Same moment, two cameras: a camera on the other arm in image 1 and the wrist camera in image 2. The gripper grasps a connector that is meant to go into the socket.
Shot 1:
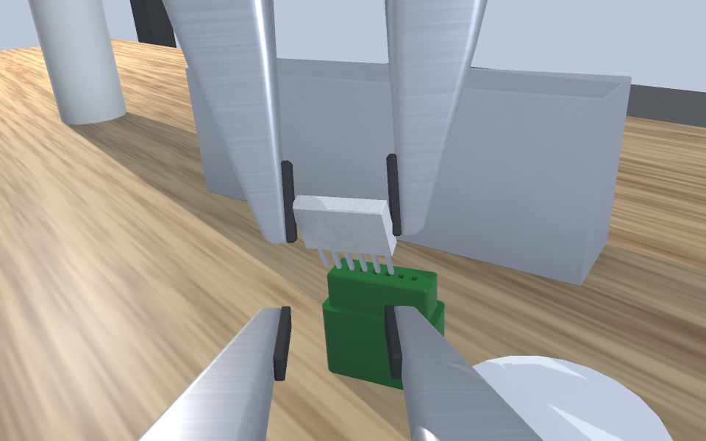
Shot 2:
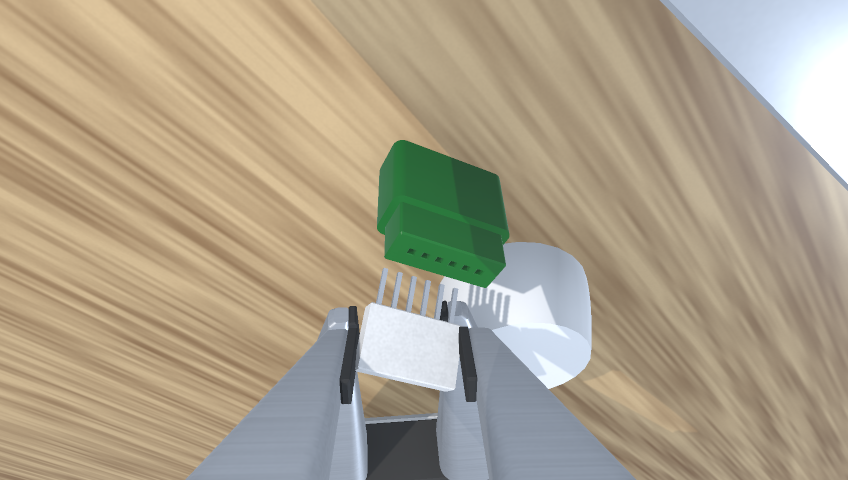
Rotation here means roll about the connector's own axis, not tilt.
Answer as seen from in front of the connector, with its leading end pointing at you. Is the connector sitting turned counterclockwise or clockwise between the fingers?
Counterclockwise
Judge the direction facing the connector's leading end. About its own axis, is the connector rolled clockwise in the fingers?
No
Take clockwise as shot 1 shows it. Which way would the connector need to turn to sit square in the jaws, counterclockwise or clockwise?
Counterclockwise
